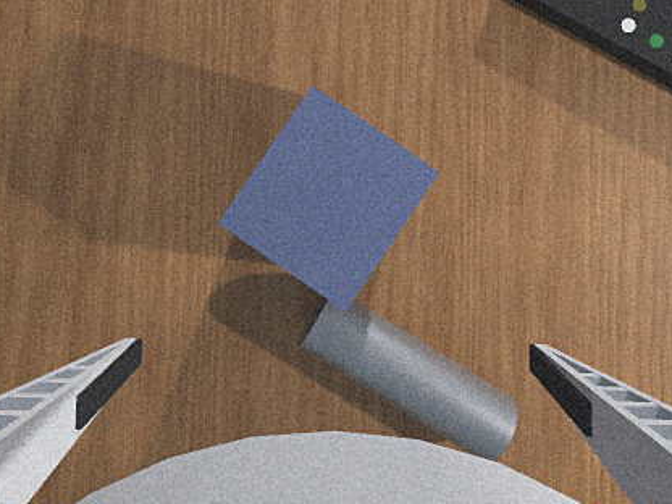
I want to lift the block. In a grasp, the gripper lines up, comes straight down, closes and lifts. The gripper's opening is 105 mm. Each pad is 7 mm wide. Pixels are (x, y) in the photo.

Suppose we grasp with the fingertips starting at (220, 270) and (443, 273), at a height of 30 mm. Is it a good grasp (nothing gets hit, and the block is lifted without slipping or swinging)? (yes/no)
no
